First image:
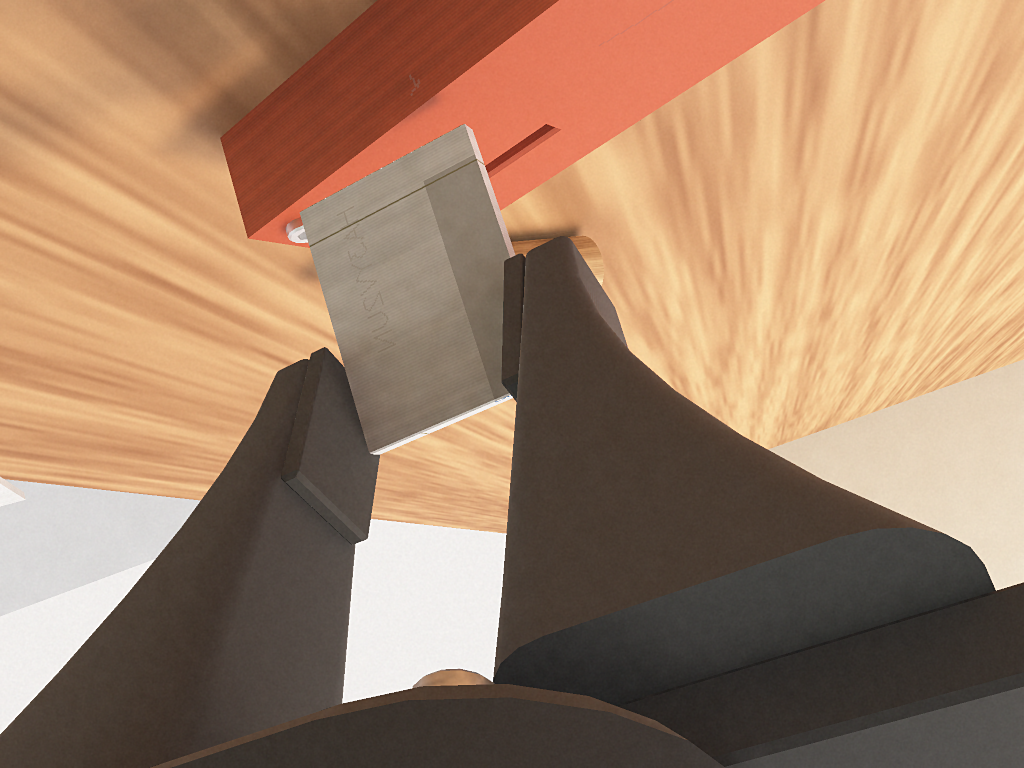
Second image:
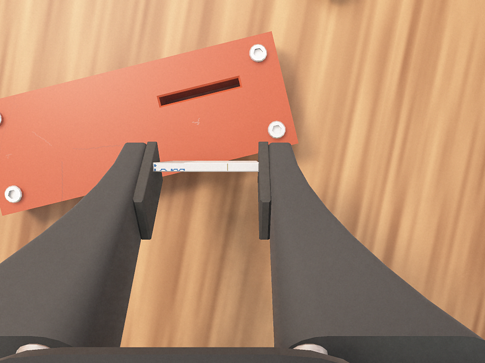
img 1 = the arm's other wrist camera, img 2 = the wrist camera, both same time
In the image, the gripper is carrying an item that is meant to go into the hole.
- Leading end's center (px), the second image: (215, 164)
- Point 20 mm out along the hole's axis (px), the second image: (191, 81)
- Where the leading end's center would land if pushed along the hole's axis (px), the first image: (374, 141)
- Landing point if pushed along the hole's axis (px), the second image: (216, 164)
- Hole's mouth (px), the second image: (199, 91)
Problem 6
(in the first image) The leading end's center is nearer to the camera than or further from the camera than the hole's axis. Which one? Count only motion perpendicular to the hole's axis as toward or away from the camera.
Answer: Nearer
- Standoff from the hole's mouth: 4 mm
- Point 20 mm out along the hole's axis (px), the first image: (528, 304)
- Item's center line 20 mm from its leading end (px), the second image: (209, 165)
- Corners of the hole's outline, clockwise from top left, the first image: (416, 214), (545, 126), (556, 130), (428, 217)
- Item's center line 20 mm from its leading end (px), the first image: (431, 321)
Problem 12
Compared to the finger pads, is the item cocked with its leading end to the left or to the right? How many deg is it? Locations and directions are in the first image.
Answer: Right, 0.1 deg
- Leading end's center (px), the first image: (383, 170)
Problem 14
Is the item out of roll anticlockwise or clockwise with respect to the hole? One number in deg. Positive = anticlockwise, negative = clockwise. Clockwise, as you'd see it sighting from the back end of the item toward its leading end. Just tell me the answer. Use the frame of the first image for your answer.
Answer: -13.8
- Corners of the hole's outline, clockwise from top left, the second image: (158, 97), (238, 77), (240, 86), (160, 105)
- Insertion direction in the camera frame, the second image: [0.00, -0.05, 1.00]
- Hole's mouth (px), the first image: (483, 174)
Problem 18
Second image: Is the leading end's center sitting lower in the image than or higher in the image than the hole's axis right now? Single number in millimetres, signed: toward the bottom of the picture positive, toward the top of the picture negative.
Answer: 22
